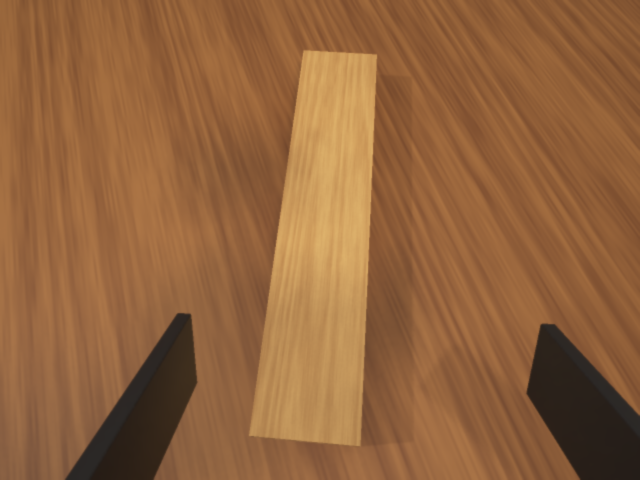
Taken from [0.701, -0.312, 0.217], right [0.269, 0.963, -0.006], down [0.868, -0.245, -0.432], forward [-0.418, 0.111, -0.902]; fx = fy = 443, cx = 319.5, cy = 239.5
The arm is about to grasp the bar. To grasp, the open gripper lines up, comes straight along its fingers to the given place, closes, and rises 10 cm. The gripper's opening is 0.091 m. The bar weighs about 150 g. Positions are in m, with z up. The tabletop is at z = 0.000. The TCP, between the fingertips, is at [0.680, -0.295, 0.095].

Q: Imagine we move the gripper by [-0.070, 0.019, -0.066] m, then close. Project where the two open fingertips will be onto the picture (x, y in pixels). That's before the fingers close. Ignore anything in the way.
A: [248, 224] and [439, 229]

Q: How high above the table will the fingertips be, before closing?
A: 0.029 m

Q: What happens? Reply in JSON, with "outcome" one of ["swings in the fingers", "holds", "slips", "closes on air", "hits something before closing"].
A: {"outcome": "holds"}
